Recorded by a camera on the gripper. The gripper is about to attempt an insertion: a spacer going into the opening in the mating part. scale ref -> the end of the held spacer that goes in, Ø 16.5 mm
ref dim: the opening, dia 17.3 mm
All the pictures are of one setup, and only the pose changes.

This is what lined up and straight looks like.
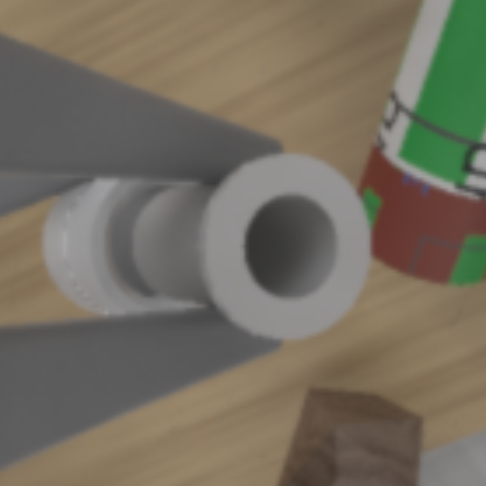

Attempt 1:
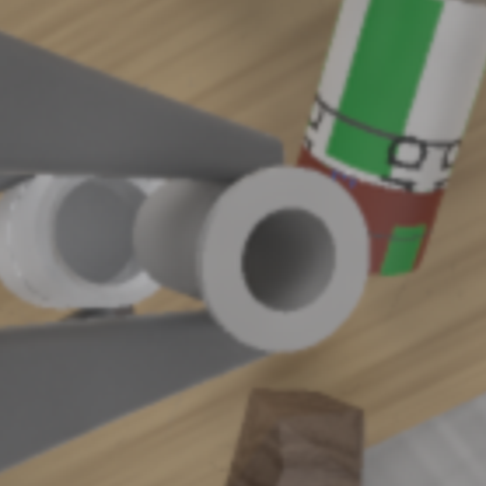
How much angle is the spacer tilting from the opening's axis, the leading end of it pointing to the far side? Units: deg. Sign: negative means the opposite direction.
5
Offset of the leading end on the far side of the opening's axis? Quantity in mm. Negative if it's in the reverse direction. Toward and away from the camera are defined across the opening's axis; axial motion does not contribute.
2.5

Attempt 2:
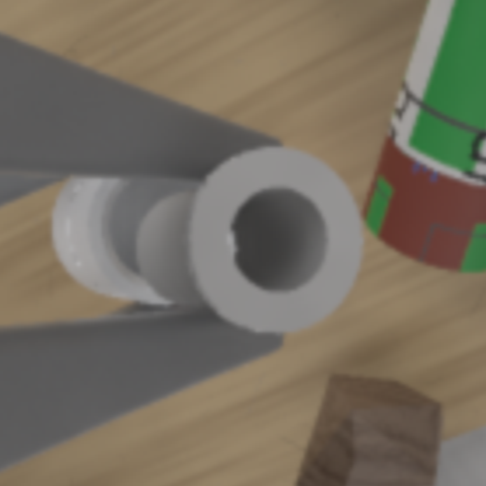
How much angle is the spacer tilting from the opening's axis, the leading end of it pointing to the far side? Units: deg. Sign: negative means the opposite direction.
0

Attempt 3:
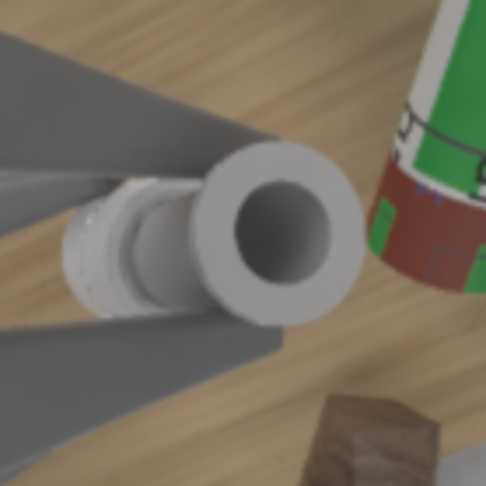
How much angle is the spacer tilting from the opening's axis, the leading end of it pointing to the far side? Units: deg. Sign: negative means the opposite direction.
1
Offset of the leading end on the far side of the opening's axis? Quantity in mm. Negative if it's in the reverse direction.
-2.5

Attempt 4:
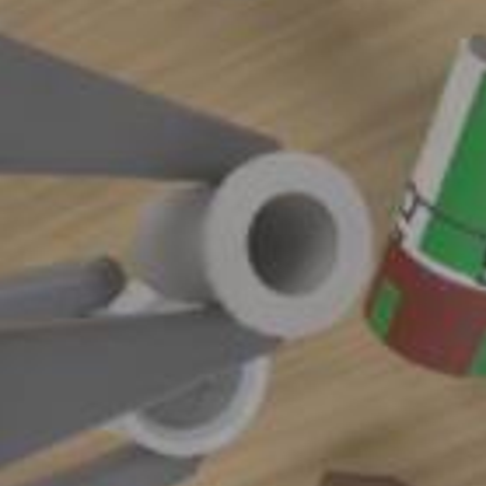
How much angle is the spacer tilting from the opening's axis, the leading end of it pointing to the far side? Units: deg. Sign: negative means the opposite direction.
-1
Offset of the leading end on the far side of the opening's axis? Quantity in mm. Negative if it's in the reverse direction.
-4.3

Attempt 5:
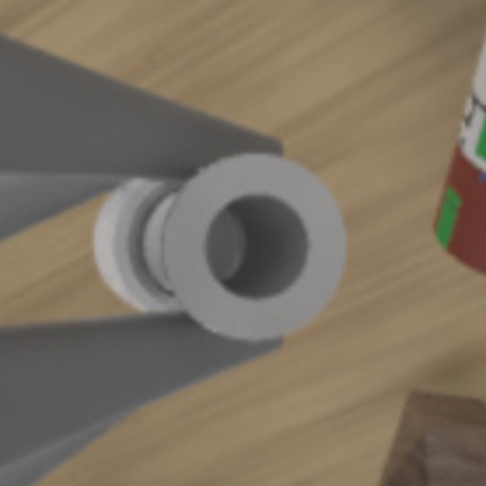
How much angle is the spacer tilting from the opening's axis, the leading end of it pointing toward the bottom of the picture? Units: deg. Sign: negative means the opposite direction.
0
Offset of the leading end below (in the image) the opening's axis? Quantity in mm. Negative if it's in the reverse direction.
0.0
